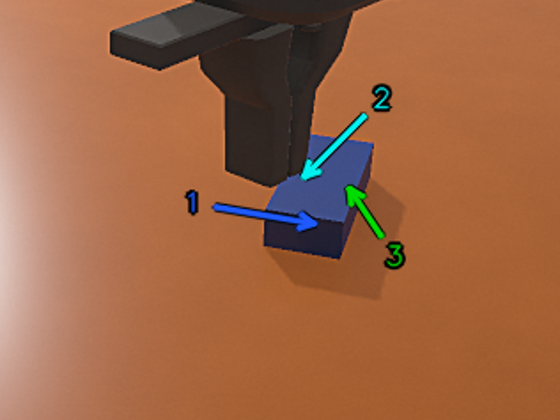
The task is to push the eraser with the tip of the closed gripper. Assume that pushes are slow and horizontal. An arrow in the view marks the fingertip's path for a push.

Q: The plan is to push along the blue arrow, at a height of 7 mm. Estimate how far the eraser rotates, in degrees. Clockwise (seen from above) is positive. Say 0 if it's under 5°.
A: -35
